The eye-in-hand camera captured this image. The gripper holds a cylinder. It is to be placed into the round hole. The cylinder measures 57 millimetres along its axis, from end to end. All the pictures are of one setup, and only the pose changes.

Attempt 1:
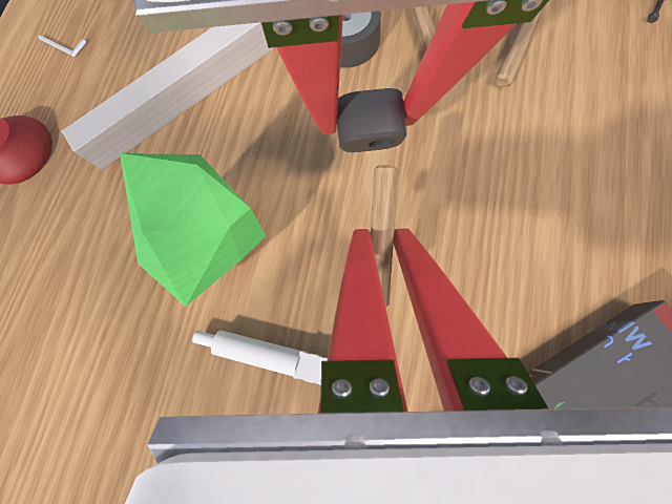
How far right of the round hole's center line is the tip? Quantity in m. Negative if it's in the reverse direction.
0.0008
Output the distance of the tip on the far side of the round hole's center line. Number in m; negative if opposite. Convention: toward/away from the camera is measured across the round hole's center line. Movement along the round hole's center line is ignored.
-0.0054
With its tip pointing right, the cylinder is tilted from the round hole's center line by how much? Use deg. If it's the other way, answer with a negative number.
10
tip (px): (386, 165)
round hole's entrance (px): (381, 143)
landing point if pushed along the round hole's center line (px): (383, 139)
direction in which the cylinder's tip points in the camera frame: [0.05, -0.99, -0.10]

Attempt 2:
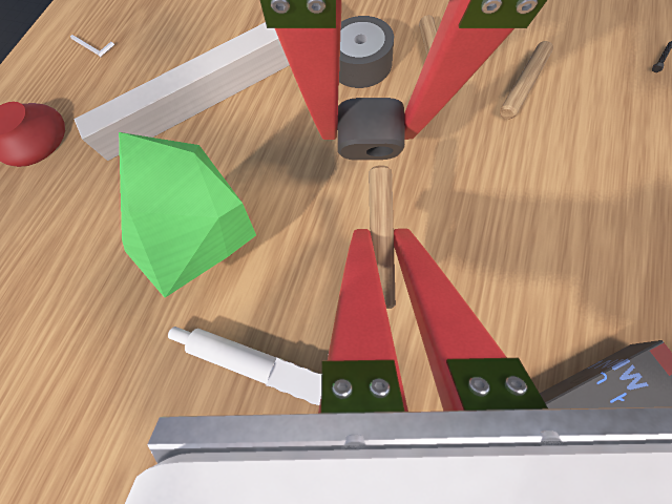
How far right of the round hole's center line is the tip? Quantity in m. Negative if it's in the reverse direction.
0.0000
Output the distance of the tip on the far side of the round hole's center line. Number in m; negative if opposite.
0.0001
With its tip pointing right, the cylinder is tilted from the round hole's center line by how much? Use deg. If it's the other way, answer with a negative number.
0
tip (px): (380, 168)
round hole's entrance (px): (379, 151)
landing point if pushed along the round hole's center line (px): (379, 151)
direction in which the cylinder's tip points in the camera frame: [-0.01, -1.00, 0.09]
